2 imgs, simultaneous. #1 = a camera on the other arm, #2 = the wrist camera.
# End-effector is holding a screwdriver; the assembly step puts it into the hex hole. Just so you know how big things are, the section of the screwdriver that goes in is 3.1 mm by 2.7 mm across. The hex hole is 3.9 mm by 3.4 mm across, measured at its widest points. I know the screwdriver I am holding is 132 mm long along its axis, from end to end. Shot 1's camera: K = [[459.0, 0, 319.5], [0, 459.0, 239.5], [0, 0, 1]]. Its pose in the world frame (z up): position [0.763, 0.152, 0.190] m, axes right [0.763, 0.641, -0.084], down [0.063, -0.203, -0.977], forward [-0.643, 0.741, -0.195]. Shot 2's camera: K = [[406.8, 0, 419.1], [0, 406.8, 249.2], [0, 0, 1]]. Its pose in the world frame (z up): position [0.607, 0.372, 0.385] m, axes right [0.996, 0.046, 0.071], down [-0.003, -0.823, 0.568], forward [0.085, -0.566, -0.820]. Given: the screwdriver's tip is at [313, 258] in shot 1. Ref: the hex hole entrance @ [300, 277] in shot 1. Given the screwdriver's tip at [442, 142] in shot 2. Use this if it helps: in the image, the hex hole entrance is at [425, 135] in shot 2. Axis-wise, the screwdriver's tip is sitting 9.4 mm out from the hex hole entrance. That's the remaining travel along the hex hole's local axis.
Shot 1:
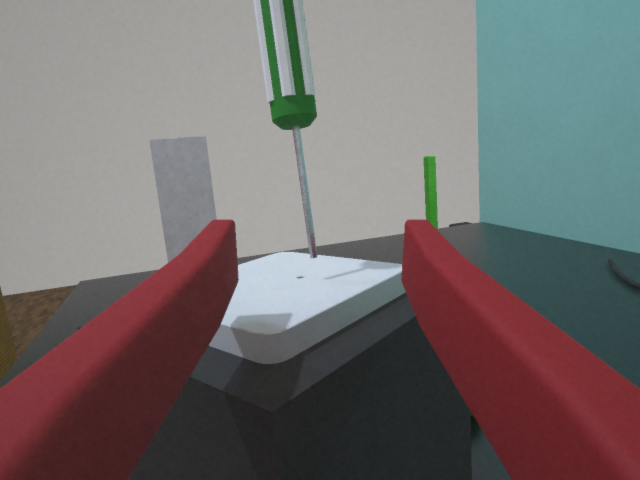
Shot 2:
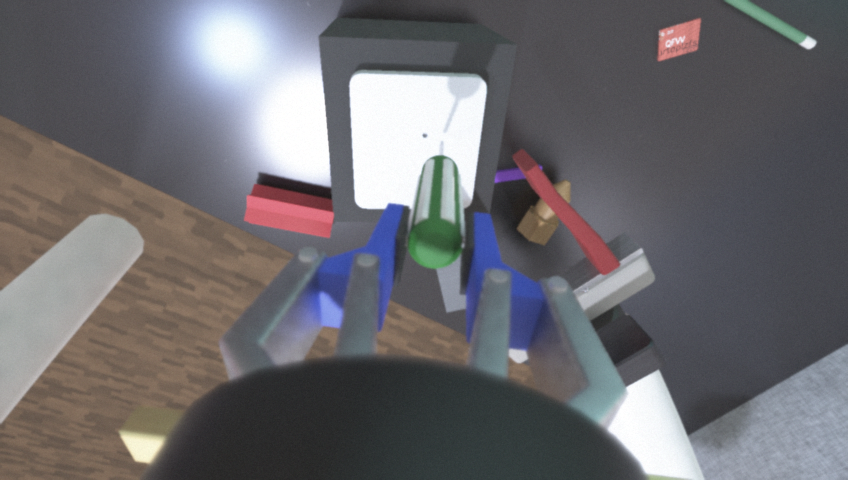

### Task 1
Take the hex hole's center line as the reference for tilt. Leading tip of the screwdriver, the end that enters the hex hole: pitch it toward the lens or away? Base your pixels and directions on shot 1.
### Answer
Away
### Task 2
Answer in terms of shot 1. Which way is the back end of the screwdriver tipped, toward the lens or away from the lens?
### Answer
Away from the lens
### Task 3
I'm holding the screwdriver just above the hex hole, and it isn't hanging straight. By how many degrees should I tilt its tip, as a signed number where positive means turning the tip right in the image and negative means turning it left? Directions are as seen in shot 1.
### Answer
-3°
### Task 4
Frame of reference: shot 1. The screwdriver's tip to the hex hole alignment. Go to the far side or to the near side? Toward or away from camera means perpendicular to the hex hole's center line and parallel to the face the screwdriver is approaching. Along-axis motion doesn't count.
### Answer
far side
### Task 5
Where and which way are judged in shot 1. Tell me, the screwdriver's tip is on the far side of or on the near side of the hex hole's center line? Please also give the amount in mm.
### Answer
7 mm to the near side
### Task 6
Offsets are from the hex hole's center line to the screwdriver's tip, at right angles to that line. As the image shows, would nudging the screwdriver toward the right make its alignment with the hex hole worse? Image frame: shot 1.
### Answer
Yes
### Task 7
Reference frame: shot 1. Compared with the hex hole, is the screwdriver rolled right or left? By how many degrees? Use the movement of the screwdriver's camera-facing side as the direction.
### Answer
Unclear from this view: somewhere between 8° left and 40° right. A closer look or another angle would help.
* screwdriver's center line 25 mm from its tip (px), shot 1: [305, 197]
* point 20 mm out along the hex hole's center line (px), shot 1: [295, 230]
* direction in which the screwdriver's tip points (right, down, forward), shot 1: [0.14, 0.99, 0.04]
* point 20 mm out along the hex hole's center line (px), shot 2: [427, 147]
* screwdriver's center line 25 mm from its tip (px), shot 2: [441, 154]
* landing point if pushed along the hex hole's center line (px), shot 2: [440, 137]
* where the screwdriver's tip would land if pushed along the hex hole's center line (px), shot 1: [315, 280]
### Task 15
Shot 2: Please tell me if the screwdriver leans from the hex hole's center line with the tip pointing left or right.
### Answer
right
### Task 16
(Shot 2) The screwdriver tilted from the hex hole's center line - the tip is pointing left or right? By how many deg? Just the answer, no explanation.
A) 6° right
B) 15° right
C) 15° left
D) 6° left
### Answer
A
